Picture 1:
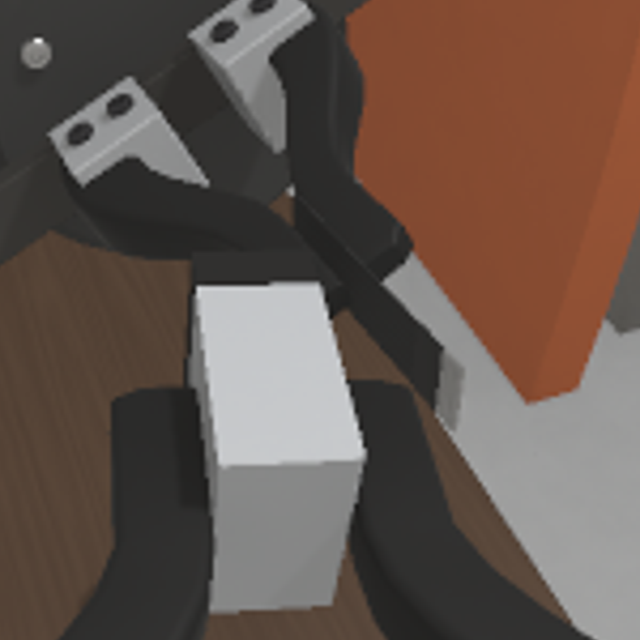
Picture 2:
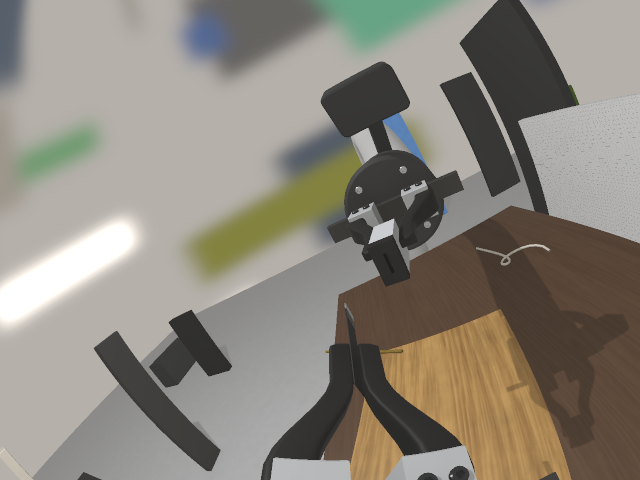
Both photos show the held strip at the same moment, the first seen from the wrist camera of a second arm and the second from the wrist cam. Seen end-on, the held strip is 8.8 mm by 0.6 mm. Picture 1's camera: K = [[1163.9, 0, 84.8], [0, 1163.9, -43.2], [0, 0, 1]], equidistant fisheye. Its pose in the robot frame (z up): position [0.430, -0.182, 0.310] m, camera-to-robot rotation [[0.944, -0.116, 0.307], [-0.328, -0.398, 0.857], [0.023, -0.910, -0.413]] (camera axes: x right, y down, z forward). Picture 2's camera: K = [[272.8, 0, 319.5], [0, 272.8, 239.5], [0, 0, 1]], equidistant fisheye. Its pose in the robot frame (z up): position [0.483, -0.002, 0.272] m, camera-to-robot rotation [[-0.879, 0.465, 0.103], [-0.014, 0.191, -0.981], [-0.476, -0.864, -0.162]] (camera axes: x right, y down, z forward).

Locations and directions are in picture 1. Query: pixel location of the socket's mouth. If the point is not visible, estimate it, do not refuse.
(243, 330)
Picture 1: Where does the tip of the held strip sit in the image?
(458, 401)
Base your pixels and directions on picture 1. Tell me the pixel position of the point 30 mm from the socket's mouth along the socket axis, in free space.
(214, 168)
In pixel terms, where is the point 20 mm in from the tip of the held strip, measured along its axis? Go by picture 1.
(377, 311)
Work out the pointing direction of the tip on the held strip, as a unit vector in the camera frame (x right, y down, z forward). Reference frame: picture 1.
[0.25, 0.25, -0.93]
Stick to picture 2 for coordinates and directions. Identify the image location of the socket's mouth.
(388, 264)
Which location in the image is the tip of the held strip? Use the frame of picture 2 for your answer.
(348, 309)
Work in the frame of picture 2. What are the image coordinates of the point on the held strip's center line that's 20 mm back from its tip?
(352, 339)
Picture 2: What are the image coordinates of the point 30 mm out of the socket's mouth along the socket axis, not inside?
(383, 306)
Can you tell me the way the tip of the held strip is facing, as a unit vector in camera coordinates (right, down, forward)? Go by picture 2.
[0.01, -0.37, 0.93]
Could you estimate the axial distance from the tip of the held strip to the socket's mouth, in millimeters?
2.4
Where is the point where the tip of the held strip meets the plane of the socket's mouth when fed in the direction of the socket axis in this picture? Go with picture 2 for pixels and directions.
(349, 306)
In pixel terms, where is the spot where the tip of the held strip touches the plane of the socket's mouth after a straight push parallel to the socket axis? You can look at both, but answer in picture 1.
(464, 416)
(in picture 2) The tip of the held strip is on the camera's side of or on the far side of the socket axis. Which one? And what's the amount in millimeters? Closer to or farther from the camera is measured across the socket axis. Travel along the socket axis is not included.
26.3 mm to the far side
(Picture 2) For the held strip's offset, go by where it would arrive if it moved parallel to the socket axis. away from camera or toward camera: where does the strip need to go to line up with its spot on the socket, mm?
toward camera, 26.3 mm
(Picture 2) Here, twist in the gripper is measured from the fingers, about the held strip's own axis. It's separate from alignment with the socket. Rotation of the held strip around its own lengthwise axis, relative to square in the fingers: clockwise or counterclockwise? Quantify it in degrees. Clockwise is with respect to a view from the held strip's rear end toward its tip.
30 degrees counterclockwise
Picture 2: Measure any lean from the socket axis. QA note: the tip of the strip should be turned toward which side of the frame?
Right
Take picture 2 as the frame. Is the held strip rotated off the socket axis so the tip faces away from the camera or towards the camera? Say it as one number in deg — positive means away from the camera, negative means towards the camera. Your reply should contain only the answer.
3
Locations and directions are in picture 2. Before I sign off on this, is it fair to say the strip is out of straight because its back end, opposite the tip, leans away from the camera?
No
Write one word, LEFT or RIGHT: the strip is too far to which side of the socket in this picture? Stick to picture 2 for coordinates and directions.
LEFT
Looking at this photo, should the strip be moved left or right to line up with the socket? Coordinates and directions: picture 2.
It should be moved right.
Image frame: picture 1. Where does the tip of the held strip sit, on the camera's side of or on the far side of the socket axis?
Far side
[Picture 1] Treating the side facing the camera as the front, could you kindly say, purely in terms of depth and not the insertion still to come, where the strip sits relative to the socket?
Behind it
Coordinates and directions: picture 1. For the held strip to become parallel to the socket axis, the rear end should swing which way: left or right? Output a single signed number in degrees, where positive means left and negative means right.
-16
